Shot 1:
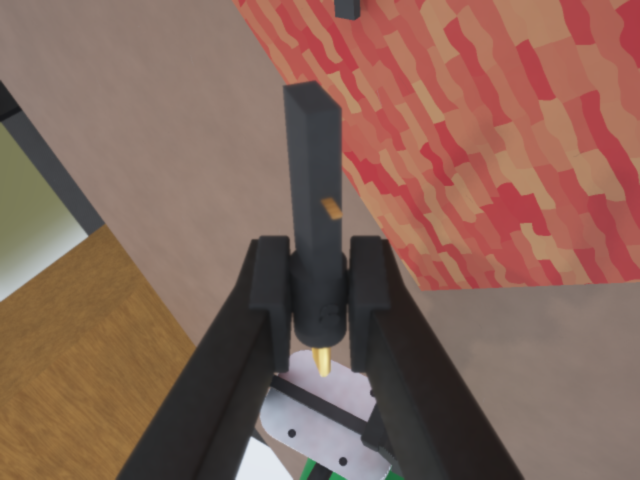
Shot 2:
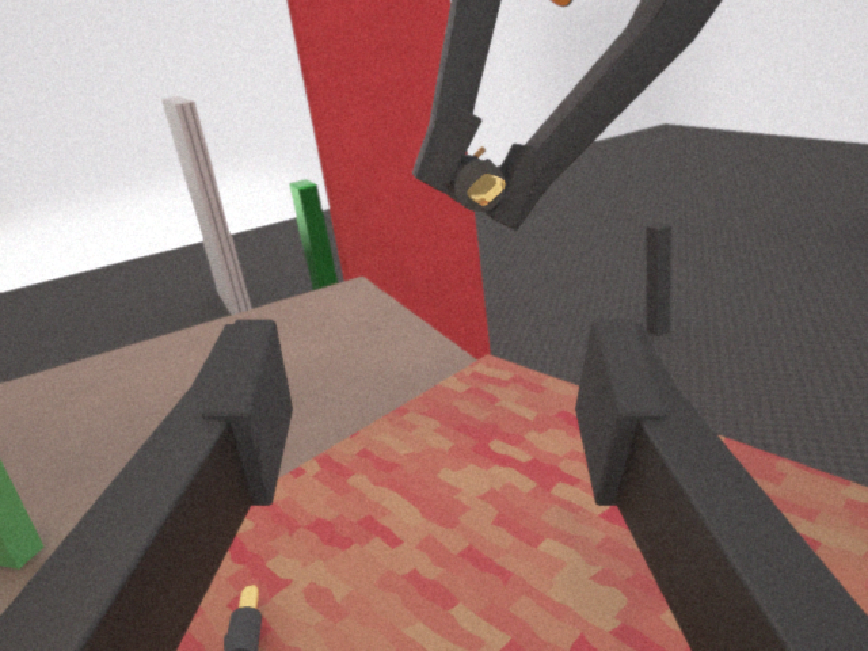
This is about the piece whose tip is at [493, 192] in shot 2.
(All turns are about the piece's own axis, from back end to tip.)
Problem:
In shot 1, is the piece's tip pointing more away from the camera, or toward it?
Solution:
Away

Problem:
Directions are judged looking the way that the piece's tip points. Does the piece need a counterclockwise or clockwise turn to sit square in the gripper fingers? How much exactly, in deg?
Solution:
Clockwise, 20.0°

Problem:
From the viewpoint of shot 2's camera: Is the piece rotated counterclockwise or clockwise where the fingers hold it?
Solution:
Clockwise
